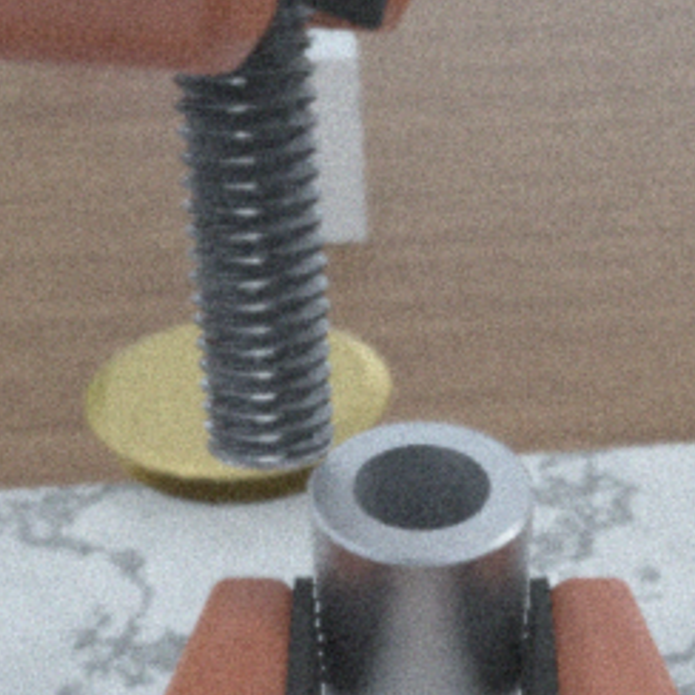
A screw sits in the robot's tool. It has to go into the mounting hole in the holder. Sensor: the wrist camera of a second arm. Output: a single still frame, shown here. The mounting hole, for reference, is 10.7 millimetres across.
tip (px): [271, 447]
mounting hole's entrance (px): [421, 486]
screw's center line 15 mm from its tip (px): [257, 249]
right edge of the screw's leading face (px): [333, 445]
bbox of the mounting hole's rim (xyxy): [352, 444, 490, 530]
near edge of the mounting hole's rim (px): [427, 531]
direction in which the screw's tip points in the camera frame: [-0.01, 0.85, 0.52]
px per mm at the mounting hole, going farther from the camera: 8.2
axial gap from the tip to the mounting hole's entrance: 1.5 mm
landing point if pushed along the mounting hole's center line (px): [273, 463]

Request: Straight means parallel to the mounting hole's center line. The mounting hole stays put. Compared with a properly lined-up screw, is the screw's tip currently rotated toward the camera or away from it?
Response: The tip is rotated 14.3° toward the camera.

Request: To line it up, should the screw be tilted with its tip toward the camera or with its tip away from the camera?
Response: Tilt it 14.3° with its tip away from the camera.

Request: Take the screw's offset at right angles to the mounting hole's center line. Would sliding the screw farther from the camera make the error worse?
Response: Yes

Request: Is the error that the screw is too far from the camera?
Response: Yes
